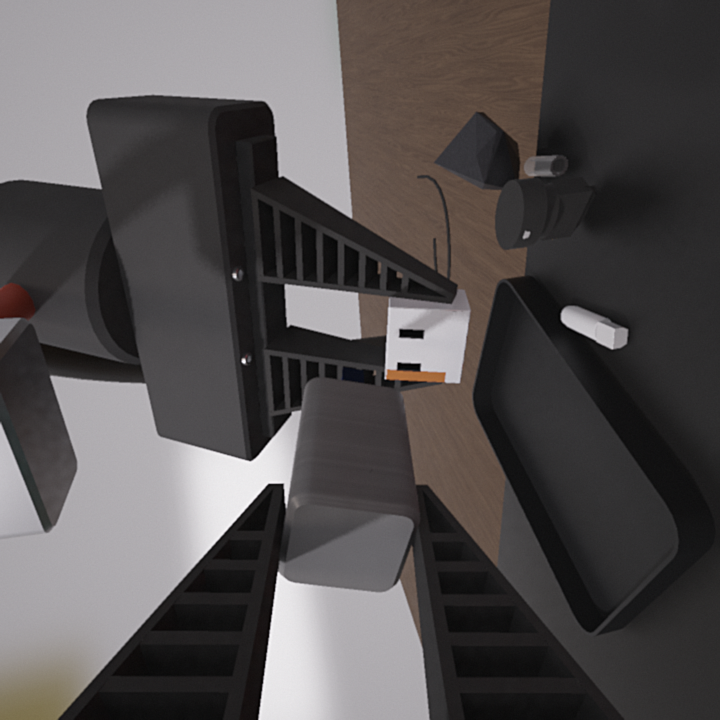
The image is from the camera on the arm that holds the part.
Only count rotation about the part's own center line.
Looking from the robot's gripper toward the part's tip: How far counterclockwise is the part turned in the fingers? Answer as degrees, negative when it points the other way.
-9
